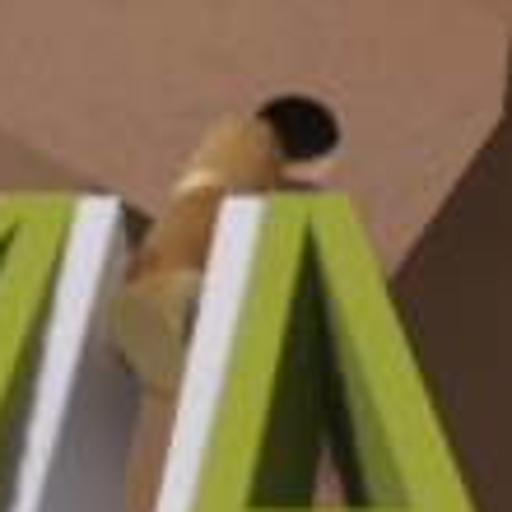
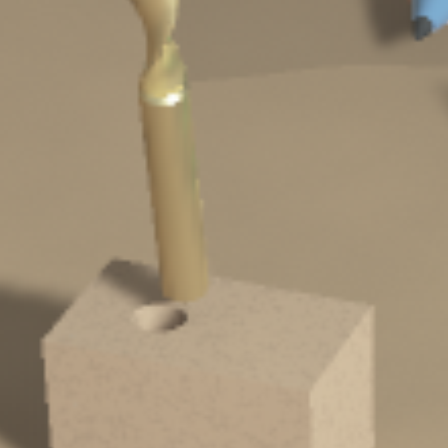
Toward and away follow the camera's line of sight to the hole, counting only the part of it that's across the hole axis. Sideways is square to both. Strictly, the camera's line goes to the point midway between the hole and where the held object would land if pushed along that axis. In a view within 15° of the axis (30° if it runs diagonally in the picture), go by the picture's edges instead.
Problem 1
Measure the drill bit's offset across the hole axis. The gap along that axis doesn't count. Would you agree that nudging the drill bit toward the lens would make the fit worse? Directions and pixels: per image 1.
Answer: No

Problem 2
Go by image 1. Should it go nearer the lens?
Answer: Yes

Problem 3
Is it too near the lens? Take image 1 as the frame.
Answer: No

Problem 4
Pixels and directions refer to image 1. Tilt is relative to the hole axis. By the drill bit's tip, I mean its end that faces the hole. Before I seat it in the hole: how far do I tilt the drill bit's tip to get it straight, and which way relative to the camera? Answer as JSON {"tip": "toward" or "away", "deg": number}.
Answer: {"tip": "toward", "deg": 13.8}

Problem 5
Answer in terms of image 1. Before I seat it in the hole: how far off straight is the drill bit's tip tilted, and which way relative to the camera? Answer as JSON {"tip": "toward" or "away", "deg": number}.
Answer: {"tip": "away", "deg": 13.8}

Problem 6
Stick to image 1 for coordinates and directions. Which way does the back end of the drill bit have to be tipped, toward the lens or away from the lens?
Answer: Away from the lens

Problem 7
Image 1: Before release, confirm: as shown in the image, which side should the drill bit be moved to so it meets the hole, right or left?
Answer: Right

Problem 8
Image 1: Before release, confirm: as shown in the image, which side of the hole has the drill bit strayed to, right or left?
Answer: Left

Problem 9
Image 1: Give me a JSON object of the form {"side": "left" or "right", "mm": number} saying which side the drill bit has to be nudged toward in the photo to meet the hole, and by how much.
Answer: {"side": "right", "mm": 2.6}
